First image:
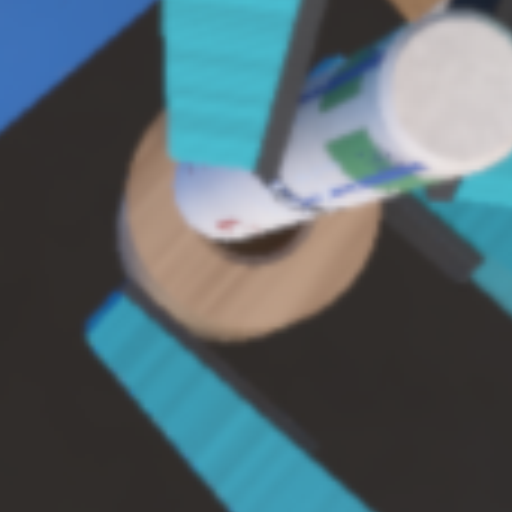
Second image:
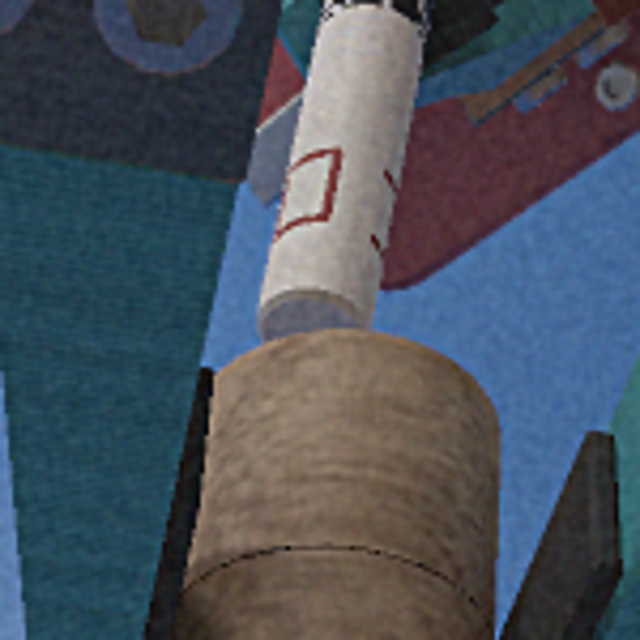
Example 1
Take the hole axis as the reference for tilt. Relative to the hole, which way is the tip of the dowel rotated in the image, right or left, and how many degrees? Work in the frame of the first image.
Left, 8 degrees

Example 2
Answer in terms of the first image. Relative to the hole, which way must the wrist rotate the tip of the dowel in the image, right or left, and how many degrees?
Right, 8 degrees

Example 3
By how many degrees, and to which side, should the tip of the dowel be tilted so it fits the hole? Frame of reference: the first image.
8° to the right

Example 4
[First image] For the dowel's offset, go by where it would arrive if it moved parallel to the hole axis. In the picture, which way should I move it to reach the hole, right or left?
right

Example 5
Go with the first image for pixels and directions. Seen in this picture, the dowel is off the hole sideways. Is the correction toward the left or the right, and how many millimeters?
Toward the right, 3.5 mm

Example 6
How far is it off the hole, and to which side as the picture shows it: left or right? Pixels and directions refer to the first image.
3.5 mm to the left
